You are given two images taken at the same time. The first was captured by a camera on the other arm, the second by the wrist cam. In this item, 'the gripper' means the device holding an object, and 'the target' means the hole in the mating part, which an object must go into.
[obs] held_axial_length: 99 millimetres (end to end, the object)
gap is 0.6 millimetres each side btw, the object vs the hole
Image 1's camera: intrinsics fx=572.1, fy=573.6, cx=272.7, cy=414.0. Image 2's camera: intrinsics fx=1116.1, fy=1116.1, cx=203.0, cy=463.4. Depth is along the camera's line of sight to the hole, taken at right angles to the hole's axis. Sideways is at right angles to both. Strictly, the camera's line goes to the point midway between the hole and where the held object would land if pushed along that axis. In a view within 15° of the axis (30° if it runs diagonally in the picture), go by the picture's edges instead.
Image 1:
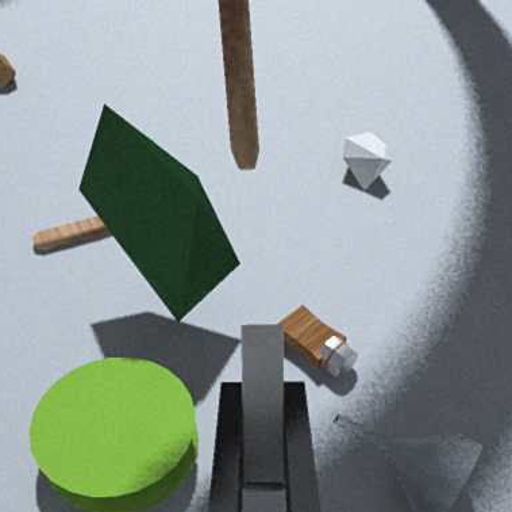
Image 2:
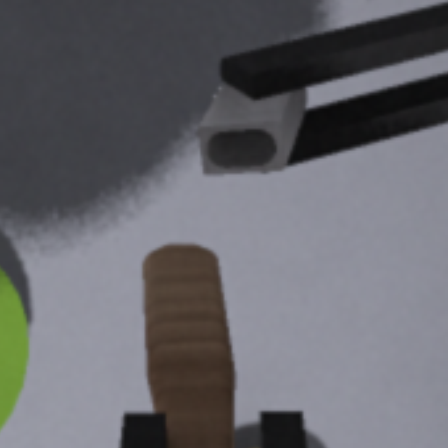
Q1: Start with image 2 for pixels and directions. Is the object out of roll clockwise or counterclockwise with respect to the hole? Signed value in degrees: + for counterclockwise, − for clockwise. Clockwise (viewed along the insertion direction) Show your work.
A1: Across its leading end, its midline runs from (157, 254) to (202, 252)
Matched to the hole, that would run from (157, 257) to (201, 250)
So it's rolled about 8° clockwise
Answer: -8
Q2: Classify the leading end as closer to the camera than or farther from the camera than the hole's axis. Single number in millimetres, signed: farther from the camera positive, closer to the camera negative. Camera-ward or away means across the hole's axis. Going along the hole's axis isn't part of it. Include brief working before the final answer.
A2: Image 2: leading end at (179, 253), hole at (241, 148)
Image 1: leading end at (246, 168), hole at (262, 327)
Let g be the gap along the axis, d the offset away from image 2's camera, and s the offset to the right in image 2
s ≈ -2.0 mm
In image 2 it looks 19.4 mm out along the axis: 0.38 g + 0.93 d + 0.01 s = 19.4
In image 1 it looks 38.3 mm out along the axis: 1.0 g - 0.04 d + 0.07 s = 38.3
Solving: g = 38.6 mm, d = 5.1 mm
Answer: +5.1
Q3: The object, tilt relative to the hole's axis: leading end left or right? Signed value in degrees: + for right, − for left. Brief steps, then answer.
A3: Leading end at (179, 253)
50 mm back along its center line: (196, 432)
If it were straight, that would be at (100, 419)
The difference has a component of 92.0 px right
At about 7.69 px/mm, that's 92.0 / 7.69 = 12.0 mm
Its back end leans asin(12.0 / 50) = 14° that way, so its leading end points left
Answer: -14
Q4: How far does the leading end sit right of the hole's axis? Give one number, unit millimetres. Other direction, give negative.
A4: -2.0
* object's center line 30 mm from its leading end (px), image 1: (235, 26)
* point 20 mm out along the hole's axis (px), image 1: (261, 243)
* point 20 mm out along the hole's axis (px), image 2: (222, 189)
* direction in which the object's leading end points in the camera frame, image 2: [-0.06, -0.61, 0.79]
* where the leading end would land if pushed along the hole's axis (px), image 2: (221, 167)
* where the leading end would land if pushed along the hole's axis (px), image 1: (248, 329)
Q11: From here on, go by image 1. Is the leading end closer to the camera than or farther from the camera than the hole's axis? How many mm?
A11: farther, 4.4 mm
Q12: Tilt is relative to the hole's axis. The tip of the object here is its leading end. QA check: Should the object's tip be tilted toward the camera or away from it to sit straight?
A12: The tip should be tilted 14° toward the camera.
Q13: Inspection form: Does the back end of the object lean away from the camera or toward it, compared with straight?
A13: The back end leans 14° toward the camera.
